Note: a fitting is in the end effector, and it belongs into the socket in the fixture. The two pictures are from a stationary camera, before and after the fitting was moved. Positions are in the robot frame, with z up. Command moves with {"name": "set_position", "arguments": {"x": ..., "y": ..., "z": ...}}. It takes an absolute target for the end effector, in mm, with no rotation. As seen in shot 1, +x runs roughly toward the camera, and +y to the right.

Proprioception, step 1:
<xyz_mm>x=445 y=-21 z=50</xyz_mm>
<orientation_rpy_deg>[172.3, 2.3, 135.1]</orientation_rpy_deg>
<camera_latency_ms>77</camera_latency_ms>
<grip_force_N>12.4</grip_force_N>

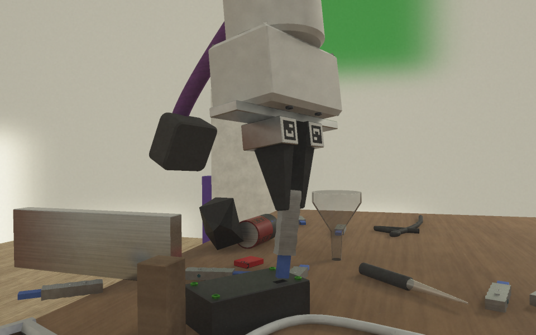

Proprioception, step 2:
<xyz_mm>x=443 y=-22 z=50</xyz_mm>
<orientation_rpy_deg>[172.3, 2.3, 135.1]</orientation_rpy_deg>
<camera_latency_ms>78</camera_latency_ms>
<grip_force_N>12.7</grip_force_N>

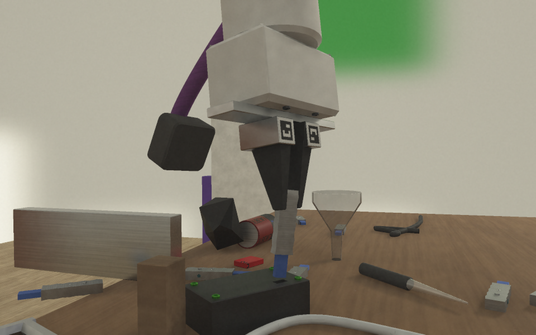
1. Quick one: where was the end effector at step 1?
x=445 y=-21 z=50
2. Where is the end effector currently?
x=443 y=-22 z=50
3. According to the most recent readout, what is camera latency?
78 ms
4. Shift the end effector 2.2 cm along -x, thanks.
{"name": "set_position", "arguments": {"x": 421, "y": -22, "z": 50}}
